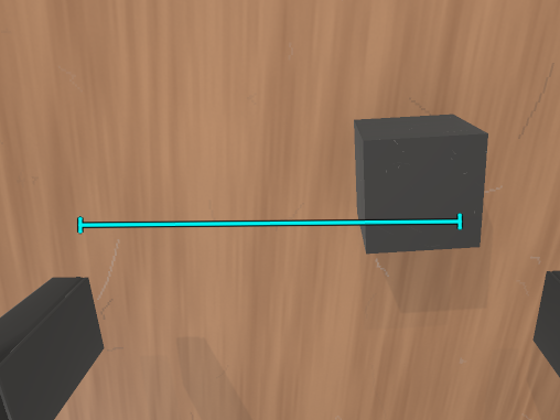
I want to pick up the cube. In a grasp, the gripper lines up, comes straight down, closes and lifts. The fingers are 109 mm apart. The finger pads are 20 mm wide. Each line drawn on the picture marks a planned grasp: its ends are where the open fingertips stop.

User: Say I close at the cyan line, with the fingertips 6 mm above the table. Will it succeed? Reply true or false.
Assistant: false
